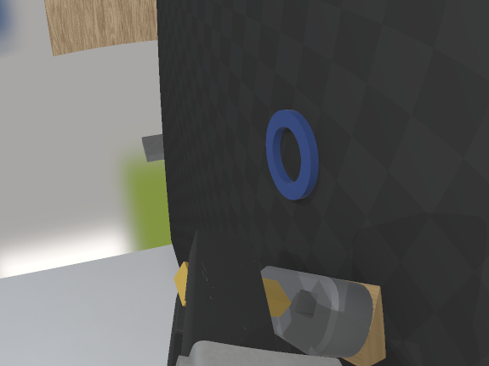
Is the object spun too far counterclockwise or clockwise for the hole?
Clockwise

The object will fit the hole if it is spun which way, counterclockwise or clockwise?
counterclockwise

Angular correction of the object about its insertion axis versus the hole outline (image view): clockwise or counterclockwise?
counterclockwise

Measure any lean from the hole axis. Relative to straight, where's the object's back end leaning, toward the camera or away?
It's leaning toward the camera.

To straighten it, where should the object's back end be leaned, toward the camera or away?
It should be leaned away from the camera.

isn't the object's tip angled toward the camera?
no

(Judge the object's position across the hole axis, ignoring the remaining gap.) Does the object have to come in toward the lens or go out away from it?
in

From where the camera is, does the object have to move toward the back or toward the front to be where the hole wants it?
front

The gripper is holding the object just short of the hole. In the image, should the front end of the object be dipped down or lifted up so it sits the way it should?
down

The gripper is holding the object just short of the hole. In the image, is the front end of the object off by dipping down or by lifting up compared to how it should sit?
up
